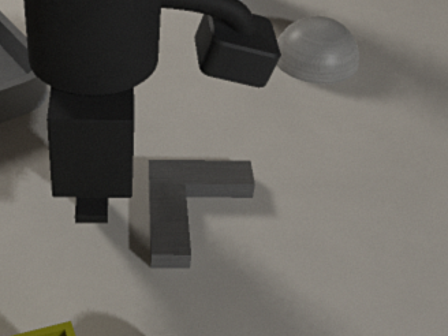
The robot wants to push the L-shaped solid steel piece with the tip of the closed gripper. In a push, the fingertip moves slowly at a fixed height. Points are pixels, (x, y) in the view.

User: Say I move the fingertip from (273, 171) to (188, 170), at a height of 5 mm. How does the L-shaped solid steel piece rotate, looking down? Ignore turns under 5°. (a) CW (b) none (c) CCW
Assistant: c
